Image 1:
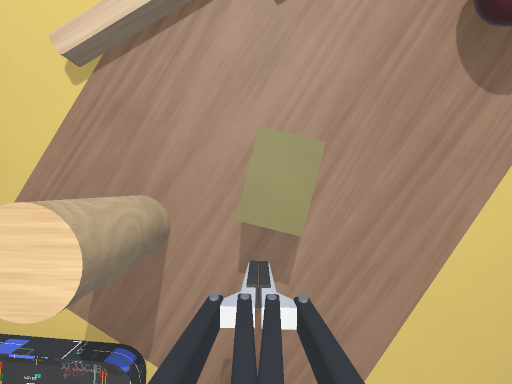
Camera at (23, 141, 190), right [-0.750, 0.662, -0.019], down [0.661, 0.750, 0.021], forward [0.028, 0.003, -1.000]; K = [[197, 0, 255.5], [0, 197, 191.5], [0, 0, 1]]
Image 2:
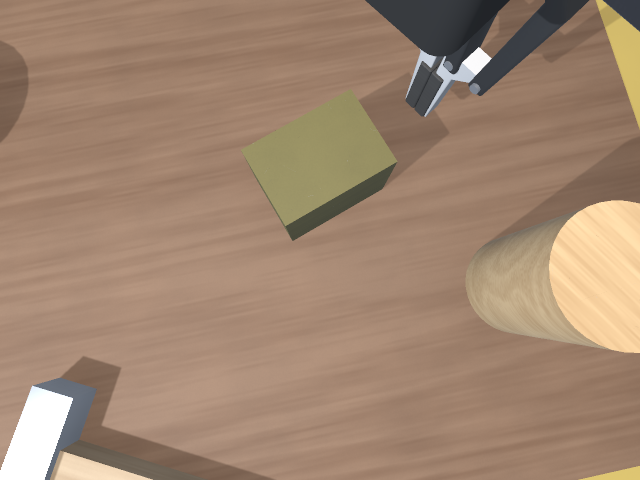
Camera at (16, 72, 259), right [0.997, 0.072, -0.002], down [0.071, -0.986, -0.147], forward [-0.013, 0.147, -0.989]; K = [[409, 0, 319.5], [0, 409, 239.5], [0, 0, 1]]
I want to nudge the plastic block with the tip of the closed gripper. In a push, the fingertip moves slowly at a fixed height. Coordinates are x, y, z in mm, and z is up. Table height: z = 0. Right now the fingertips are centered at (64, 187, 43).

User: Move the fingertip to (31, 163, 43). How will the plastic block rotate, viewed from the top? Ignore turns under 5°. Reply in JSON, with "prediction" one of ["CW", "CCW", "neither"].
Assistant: {"prediction": "neither"}

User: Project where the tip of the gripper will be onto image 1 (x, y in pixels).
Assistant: (270, 215)

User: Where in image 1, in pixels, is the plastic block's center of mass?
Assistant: (277, 182)

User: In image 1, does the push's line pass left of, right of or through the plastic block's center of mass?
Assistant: Through it

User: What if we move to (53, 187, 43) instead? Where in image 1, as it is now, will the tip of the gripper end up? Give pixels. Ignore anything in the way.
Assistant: (269, 260)

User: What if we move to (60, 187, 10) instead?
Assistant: (262, 251)

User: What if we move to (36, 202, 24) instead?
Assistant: (295, 252)

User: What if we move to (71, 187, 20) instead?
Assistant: (252, 263)
